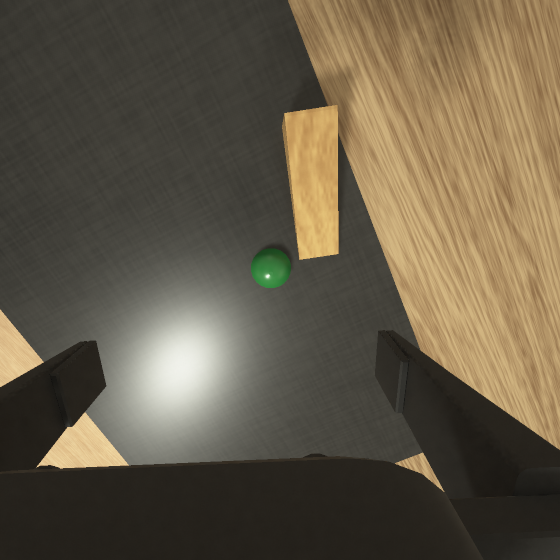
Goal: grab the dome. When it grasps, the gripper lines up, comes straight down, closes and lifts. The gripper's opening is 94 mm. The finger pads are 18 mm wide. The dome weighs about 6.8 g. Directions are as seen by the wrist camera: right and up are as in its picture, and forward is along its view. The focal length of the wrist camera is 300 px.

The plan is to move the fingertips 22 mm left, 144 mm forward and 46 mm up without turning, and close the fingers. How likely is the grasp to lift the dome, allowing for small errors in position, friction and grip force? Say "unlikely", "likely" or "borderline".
unlikely

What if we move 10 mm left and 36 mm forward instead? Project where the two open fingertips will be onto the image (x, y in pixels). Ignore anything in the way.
[126, 341] and [330, 334]

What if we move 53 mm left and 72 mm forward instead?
[83, 329] and [245, 323]
